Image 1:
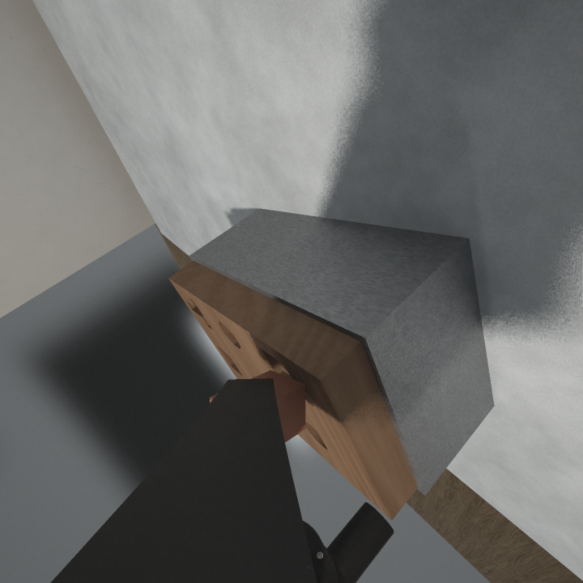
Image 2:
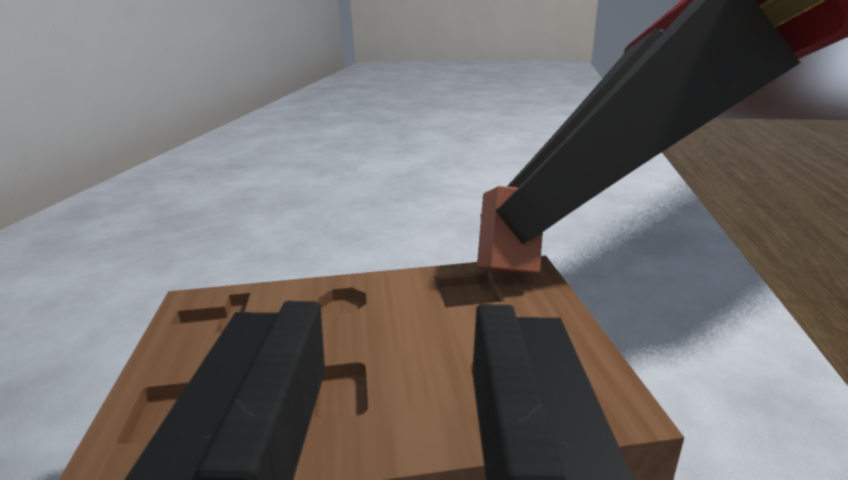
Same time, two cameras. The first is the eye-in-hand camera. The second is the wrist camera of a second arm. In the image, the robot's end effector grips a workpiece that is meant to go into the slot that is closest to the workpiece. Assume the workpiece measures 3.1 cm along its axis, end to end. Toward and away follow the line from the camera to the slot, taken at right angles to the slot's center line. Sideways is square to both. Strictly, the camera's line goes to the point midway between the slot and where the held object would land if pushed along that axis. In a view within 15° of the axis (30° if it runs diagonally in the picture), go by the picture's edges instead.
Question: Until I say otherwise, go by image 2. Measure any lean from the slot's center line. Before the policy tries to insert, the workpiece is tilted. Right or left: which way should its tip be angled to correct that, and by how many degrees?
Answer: Right, 3 degrees

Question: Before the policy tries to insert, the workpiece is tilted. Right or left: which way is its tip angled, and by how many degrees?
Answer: Left, 3 degrees

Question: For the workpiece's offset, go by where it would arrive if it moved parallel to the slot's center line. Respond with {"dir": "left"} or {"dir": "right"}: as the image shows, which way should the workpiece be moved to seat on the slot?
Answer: {"dir": "left"}

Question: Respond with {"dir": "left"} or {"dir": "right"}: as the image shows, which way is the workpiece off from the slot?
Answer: {"dir": "right"}

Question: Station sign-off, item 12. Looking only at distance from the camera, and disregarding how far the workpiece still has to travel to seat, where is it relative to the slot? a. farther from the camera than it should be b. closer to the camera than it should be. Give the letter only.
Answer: a

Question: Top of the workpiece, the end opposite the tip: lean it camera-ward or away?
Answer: Camera-ward
